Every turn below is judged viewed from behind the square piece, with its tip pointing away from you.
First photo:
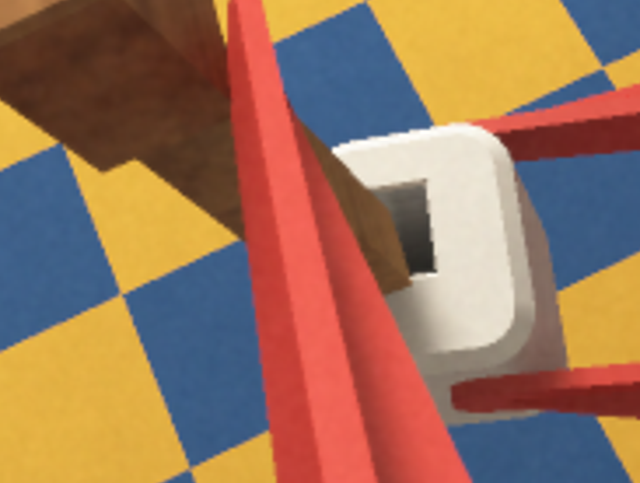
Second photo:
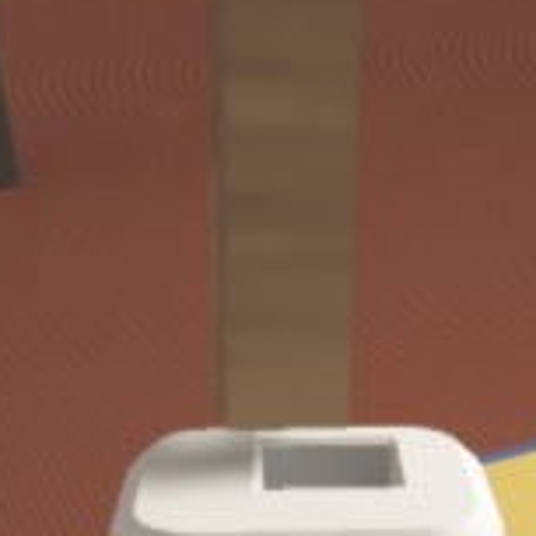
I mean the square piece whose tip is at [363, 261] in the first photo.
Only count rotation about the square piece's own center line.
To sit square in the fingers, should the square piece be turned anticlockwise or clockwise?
Clockwise
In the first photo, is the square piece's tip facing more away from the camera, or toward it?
Away
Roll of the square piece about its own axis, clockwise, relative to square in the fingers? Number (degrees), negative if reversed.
-10
